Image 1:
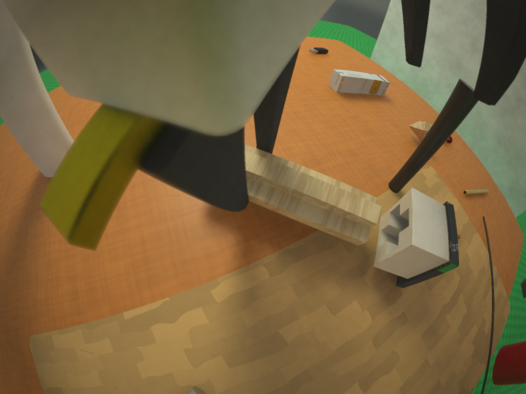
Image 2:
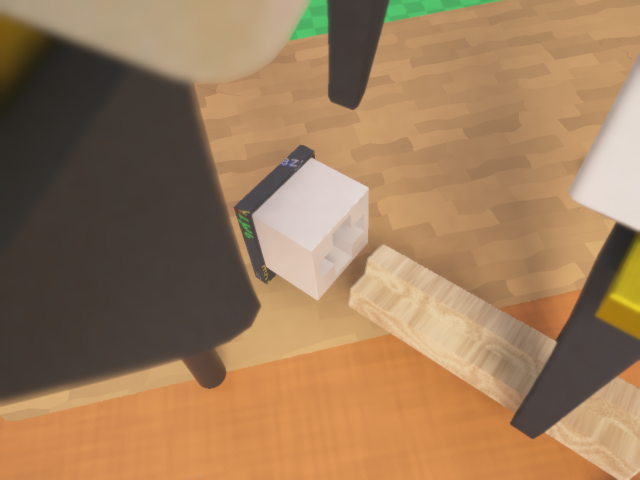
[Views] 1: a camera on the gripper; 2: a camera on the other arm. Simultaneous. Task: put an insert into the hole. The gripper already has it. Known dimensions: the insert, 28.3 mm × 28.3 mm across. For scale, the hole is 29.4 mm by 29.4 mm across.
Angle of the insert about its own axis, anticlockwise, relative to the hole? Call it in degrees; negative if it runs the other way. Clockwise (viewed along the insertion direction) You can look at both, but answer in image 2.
-13.3
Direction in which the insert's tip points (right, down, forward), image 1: [0.92, 0.38, -0.14]
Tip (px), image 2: (368, 275)
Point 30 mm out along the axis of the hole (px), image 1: (349, 209)
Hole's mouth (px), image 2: (342, 246)
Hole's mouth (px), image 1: (393, 228)
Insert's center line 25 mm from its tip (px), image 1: (331, 206)
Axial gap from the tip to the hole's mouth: 13.9 mm
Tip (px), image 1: (369, 222)
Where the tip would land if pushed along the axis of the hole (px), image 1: (387, 230)
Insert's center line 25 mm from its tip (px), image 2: (423, 308)
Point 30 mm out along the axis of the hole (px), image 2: (406, 284)
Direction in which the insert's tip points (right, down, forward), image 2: [-0.79, -0.47, 0.40]

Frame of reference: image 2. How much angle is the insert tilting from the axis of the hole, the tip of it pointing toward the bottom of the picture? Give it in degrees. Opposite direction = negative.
0.0
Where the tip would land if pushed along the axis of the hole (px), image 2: (340, 258)

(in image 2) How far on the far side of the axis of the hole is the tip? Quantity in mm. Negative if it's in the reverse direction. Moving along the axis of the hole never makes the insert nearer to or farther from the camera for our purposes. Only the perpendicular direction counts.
+4.8

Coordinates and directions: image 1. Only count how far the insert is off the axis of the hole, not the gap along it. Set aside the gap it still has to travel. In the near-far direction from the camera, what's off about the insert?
It's too far from the camera.

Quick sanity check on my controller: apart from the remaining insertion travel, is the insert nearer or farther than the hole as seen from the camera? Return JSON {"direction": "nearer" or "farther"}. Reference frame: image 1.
{"direction": "farther"}
